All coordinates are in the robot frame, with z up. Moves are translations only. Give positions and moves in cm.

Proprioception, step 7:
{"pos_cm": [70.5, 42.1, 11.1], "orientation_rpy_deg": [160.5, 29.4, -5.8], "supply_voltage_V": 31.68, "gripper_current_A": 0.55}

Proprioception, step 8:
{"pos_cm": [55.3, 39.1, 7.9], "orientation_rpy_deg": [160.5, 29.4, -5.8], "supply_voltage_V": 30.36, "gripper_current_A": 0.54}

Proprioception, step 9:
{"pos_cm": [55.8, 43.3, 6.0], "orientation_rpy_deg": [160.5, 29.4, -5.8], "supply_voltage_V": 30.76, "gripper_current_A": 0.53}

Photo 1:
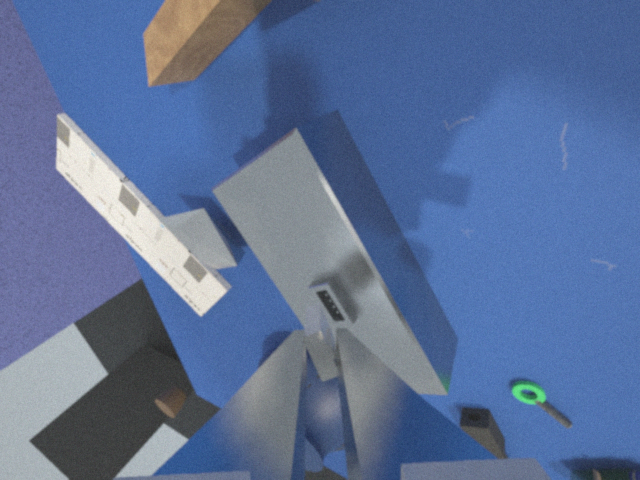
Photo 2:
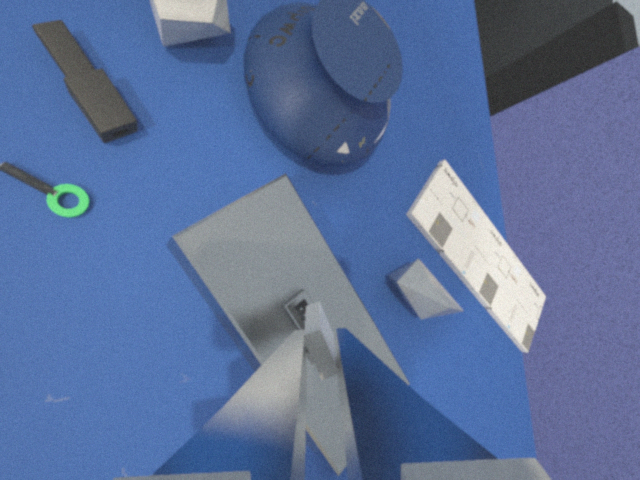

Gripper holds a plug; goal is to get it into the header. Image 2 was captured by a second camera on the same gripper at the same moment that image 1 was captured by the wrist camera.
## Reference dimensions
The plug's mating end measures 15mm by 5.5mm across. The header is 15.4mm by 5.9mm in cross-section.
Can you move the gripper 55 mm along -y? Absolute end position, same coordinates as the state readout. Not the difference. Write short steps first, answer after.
Now at [55.8, 43.3, 6.0]
Move by [0.0, -5.5, 0.0]
x: 55.8 + 0.0 = 55.8
y: 43.3 - 5.5 = 37.8
z: 6.0 + 0.0 = 6.0
Answer: [55.8, 37.8, 6.0]

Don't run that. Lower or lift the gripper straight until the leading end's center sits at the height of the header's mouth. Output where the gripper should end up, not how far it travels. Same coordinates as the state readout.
[55.8, 43.3, 5.1]

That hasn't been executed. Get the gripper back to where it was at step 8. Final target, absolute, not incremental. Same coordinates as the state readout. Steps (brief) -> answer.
Now at [55.8, 43.3, 6.0]
Move by [-0.5, -4.2, 1.9]
x: 55.8 - 0.5 = 55.3
y: 43.3 - 4.2 = 39.1
z: 6.0 + 1.9 = 7.9
Answer: [55.3, 39.1, 7.9]
